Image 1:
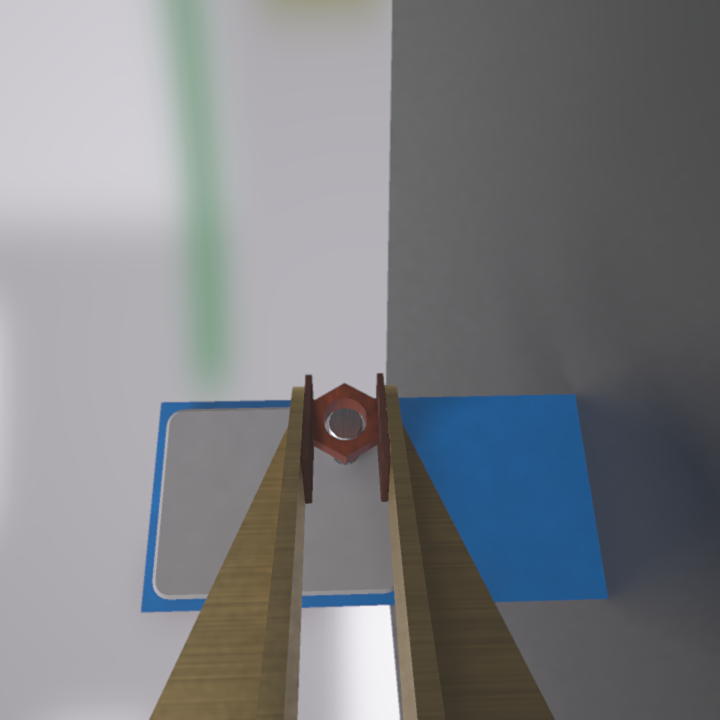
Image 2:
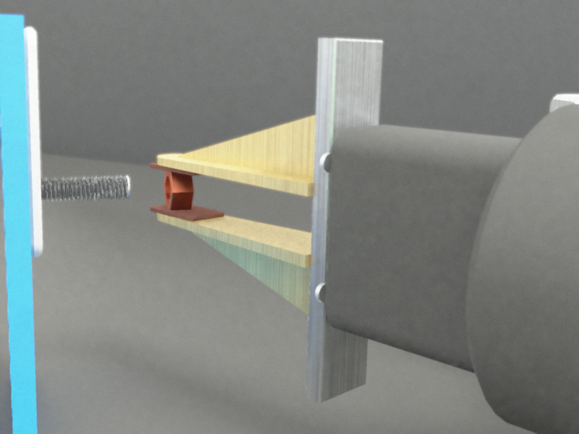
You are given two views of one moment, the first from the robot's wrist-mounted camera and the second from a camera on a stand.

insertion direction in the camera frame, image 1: [-0.02, 0.37, 0.93]
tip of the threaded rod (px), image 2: [128, 187]
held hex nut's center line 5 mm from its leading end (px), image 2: [183, 188]
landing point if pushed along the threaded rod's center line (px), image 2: [130, 189]
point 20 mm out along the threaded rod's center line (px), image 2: [189, 185]
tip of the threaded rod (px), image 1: [345, 422]

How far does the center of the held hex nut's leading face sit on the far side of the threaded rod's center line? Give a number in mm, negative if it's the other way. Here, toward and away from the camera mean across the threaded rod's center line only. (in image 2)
-4.3

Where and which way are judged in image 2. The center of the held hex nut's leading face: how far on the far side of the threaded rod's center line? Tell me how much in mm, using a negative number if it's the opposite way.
-4.3
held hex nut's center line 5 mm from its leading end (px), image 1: [345, 421]
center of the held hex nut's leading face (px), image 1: [345, 427]
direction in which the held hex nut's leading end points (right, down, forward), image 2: [-0.94, 0.04, -0.33]
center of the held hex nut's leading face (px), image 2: [167, 188]
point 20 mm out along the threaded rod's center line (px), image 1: [344, 395]
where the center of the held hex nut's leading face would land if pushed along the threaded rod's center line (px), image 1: [345, 441]

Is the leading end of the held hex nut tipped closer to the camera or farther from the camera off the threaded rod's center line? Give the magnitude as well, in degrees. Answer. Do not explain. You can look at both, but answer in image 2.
0 degrees
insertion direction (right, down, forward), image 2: [-0.94, 0.04, -0.33]

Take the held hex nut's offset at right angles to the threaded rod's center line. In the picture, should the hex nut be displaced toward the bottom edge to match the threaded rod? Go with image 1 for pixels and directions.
No
